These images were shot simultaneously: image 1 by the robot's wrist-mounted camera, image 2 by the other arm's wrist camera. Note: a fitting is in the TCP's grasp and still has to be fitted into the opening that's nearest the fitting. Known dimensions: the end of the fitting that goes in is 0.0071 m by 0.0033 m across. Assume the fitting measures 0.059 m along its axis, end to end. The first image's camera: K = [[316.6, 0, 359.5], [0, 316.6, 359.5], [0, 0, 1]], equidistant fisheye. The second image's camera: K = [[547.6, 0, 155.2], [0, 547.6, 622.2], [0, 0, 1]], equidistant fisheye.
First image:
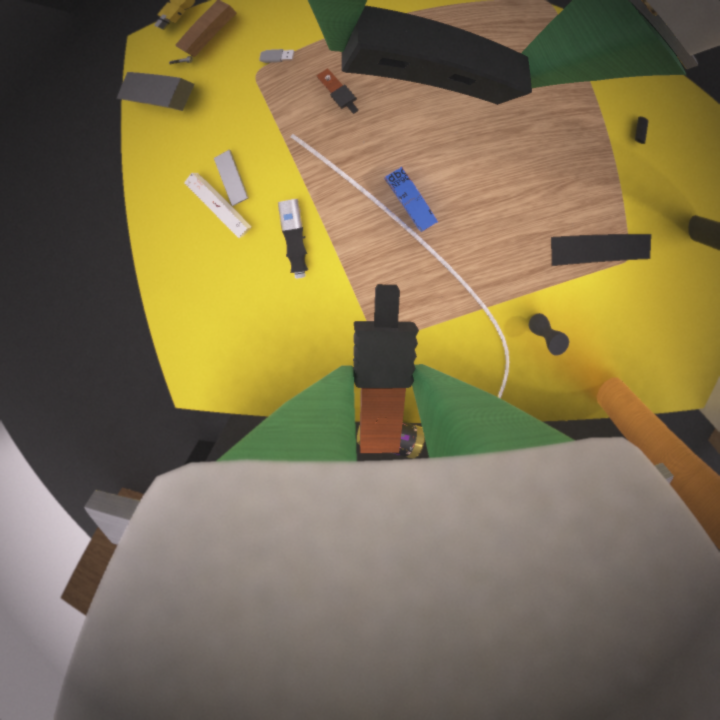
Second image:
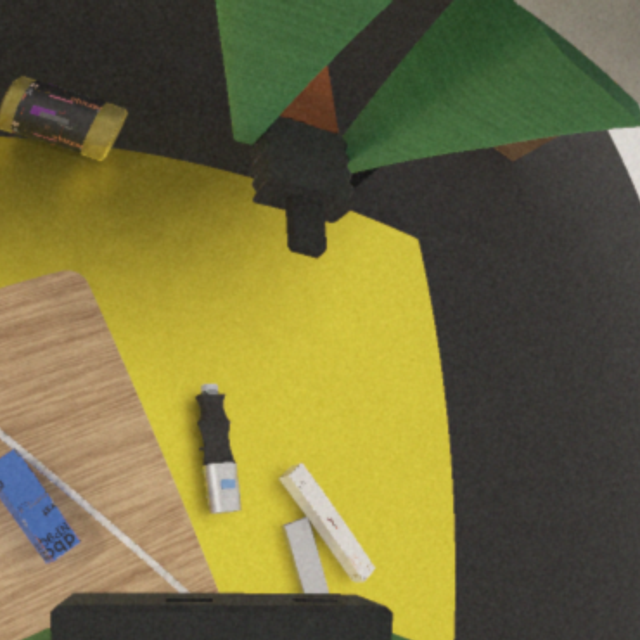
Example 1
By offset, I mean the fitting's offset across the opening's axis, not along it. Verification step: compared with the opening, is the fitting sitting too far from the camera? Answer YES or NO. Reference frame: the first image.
YES
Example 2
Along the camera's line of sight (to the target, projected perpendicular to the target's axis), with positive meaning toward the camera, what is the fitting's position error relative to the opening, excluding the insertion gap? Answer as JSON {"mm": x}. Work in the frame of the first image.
{"mm": -3.0}
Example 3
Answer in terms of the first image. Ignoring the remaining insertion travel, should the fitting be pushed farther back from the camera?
No.
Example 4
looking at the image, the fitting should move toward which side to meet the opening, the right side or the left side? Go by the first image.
the right side
